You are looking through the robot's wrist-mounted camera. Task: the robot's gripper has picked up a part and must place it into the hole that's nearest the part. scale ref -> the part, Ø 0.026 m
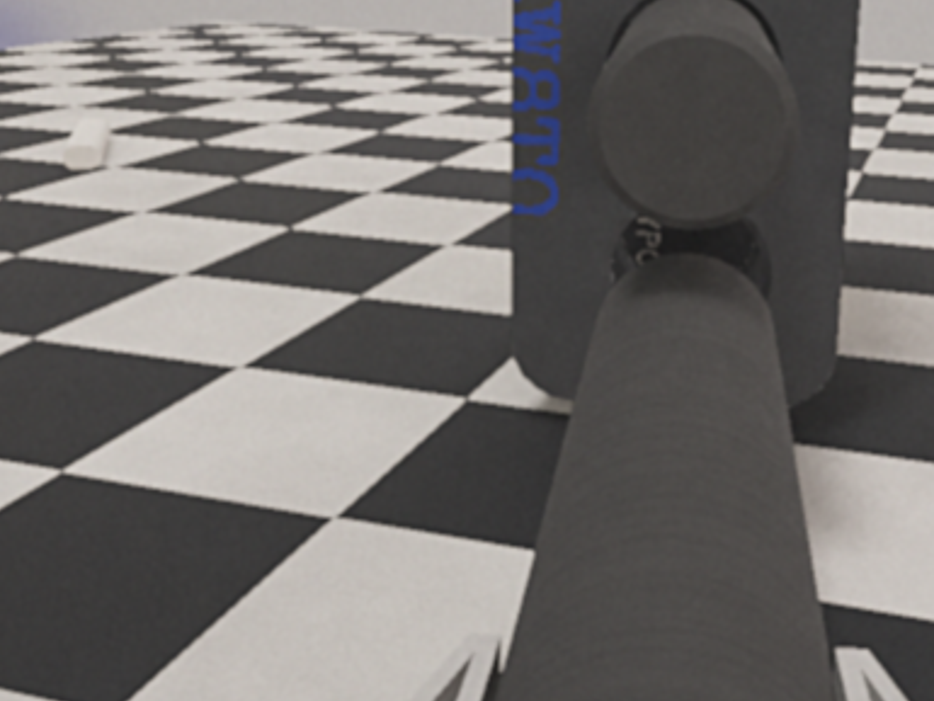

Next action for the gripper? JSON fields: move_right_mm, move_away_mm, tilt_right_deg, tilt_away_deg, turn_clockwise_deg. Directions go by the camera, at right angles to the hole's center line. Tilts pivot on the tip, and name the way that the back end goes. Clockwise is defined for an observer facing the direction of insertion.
{"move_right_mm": 0.0, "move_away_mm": 0.0, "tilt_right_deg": 0, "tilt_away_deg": 0, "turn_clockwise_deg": 0}
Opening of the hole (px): (686, 274)
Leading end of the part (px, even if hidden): (684, 336)
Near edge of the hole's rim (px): (689, 200)
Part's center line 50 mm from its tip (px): (676, 493)
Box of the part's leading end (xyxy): [607, 261, 761, 408]
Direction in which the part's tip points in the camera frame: [0.03, -0.22, 0.98]
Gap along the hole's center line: 31.2 mm
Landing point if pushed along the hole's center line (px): (686, 274)
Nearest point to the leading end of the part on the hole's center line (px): (684, 336)
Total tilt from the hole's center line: 0.4°
